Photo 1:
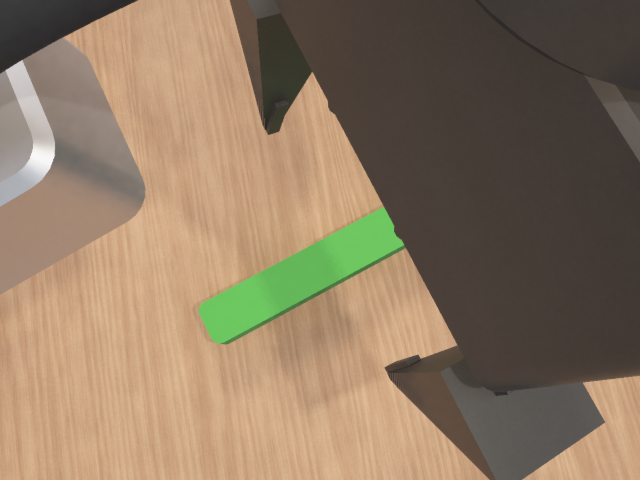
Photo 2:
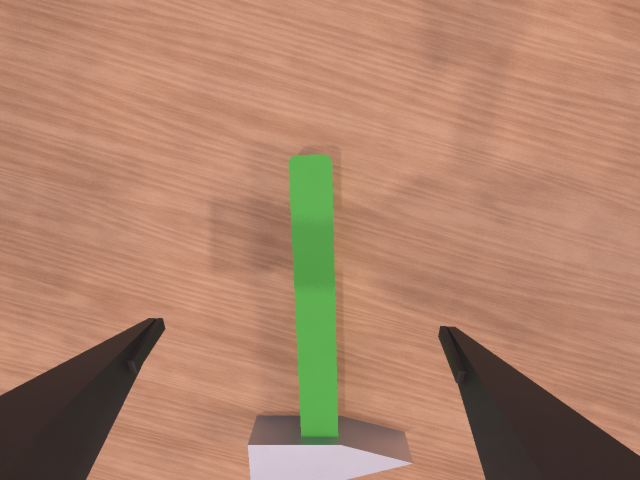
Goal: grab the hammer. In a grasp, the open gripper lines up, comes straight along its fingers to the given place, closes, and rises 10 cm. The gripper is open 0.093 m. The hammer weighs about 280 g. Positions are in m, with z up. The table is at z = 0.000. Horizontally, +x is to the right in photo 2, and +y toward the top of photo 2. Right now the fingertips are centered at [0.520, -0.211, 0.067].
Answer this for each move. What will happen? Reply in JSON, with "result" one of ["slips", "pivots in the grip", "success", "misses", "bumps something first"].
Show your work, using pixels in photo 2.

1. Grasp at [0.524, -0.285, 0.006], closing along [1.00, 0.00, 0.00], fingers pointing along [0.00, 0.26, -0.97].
Open fingertips: [236, 399] and [403, 404]
Their height above the table: 0.006 m
Way in: clear.
The fingers overlap it by 0.012 m from their tips.
Width at the pads: 0.019 m
Once gripped, the pads press on it head-on.
Weight: about 280 g
Center of mass: [315, 432]
The pads can hold that.
Answer: {"result": "success"}
